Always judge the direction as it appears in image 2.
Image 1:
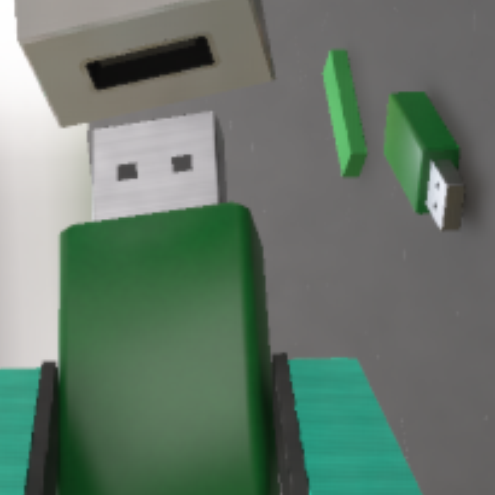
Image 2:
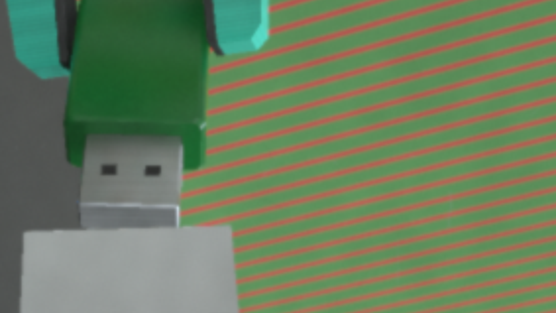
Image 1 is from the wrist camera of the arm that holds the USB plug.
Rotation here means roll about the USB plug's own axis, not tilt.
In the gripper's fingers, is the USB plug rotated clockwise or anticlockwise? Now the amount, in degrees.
clockwise, 11.1°
